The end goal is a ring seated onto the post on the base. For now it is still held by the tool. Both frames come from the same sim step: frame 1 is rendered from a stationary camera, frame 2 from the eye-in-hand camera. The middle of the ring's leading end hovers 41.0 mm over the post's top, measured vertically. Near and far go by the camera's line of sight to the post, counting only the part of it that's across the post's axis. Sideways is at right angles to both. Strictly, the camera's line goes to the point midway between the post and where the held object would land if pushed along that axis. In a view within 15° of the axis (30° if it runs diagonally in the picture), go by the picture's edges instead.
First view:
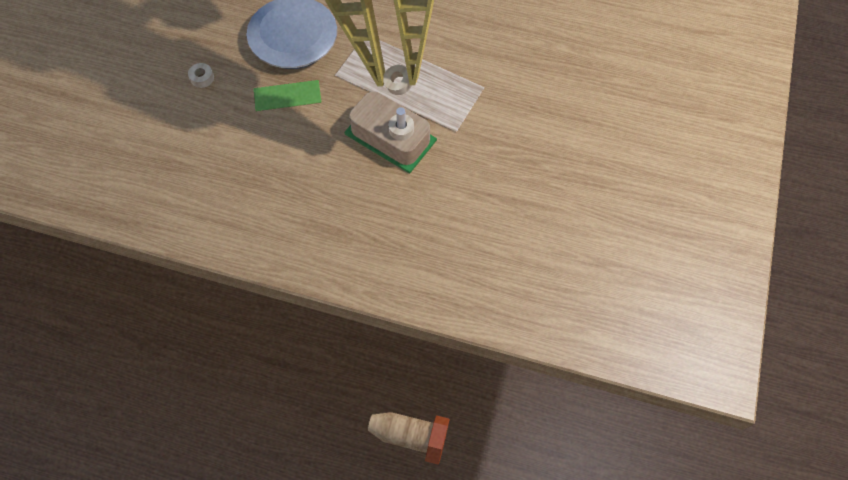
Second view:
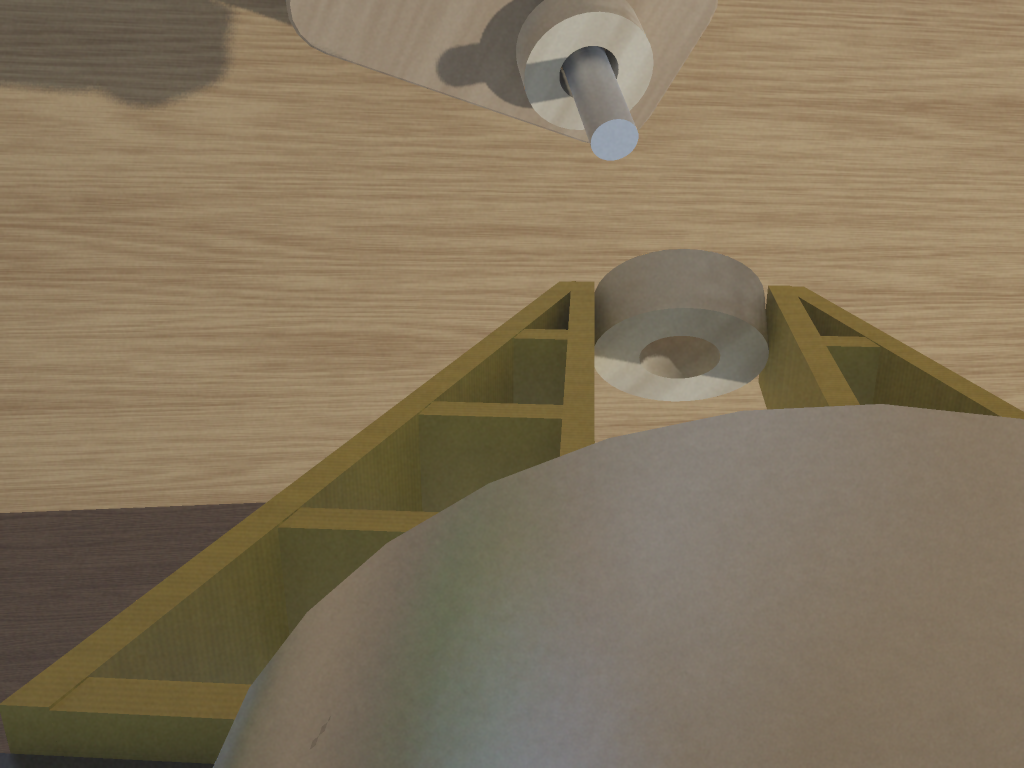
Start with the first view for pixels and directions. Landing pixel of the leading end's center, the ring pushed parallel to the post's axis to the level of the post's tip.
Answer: (400, 110)
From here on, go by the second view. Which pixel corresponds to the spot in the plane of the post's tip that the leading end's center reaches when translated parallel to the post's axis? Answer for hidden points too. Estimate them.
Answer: (614, 135)
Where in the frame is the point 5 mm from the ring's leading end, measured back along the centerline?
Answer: (678, 328)
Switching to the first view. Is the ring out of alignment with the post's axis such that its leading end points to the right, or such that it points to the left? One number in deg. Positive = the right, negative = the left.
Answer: 14
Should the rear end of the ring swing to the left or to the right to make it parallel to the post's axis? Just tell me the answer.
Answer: right
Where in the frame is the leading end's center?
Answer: (399, 82)
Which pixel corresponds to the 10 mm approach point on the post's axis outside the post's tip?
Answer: (400, 104)
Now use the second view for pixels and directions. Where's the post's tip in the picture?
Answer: (614, 140)
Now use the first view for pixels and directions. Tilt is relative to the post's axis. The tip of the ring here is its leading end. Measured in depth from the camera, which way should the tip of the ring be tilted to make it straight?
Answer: Toward the camera
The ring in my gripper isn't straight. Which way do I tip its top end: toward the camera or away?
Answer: Away from the camera.
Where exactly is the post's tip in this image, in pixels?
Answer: (400, 111)
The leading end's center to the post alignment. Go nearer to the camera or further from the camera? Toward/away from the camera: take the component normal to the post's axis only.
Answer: nearer
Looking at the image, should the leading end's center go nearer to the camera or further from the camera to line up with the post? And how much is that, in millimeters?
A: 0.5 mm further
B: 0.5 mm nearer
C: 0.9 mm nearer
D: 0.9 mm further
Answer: C
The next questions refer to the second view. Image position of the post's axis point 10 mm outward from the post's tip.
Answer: (628, 175)
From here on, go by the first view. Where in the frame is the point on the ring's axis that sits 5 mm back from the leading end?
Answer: (398, 79)
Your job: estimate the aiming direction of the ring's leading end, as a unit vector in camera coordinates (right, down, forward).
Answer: [0.21, 0.24, 0.95]
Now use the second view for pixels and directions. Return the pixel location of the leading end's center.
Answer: (677, 299)
